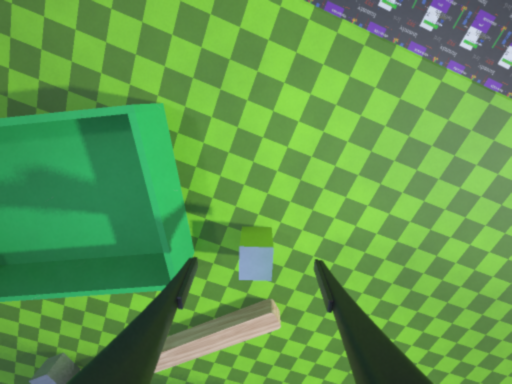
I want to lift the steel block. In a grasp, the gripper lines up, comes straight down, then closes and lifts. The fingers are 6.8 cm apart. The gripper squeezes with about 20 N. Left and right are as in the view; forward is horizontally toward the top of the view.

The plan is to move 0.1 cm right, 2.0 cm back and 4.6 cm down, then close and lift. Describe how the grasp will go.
It's held firmly, and lifts cleanly.

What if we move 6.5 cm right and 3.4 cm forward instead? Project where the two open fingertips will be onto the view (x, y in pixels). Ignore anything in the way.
[312, 209] and [439, 212]

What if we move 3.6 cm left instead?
[136, 261] and [251, 263]

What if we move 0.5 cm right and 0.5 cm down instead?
[208, 256] and [320, 258]

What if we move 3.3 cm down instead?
[207, 233] and [303, 235]

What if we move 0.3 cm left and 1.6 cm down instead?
[199, 246] and [304, 248]

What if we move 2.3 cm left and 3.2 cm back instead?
[165, 304] and [272, 306]

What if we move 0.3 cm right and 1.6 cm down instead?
[208, 246] and [313, 248]

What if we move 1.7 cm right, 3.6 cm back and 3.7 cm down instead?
[233, 272] and [322, 273]
